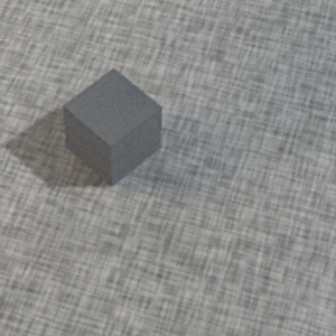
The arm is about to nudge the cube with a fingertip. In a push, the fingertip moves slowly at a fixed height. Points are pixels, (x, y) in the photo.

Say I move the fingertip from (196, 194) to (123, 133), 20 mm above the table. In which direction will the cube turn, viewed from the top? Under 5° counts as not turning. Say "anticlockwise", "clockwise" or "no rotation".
no rotation
